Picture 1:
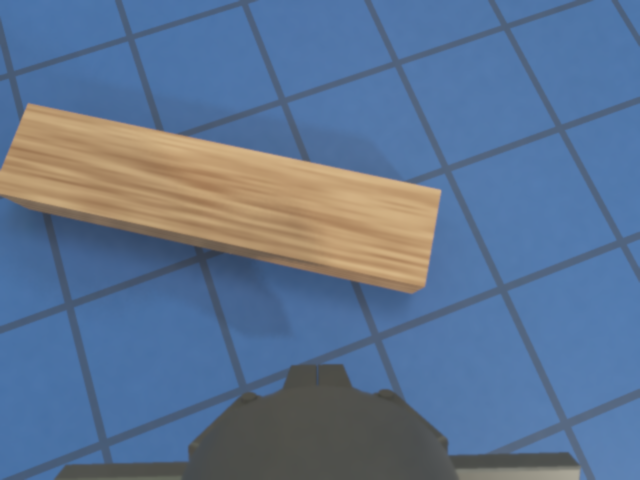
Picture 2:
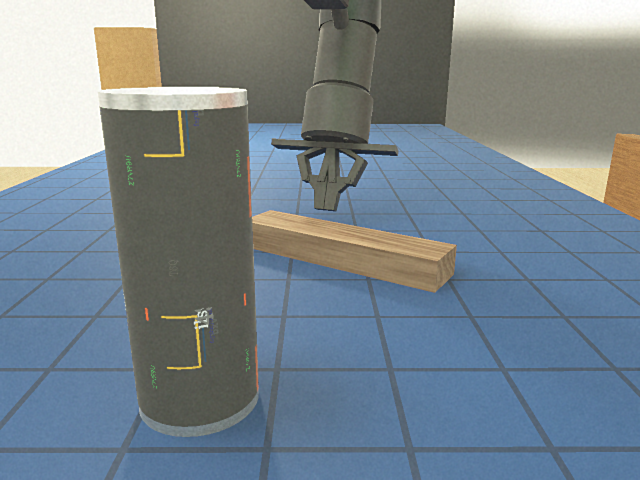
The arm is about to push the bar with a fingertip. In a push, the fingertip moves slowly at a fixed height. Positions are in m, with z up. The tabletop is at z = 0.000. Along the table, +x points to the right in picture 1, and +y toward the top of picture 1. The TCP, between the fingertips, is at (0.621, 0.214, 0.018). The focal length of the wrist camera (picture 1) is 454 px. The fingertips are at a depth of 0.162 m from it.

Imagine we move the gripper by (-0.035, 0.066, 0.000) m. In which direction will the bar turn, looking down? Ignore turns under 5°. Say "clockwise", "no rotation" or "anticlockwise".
anticlockwise

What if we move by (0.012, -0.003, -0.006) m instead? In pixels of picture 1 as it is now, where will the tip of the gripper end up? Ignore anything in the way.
(351, 385)

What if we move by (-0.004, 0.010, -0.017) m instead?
(308, 347)

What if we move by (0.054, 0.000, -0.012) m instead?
(459, 376)
